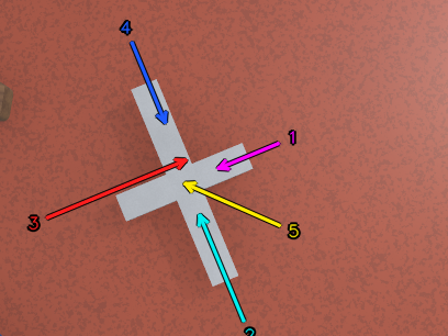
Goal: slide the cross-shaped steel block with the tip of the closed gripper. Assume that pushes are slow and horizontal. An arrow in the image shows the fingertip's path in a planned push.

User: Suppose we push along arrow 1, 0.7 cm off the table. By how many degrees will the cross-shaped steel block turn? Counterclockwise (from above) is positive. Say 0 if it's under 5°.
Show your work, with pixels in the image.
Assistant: The push goes from [278, 143] to [218, 168].
In the image, it goes mostly left.
The center of mass is at [184, 182].
The push's line passes through the center of mass.
Pushing left, through the center of mass, slides it with almost no turn.
Answer: 0
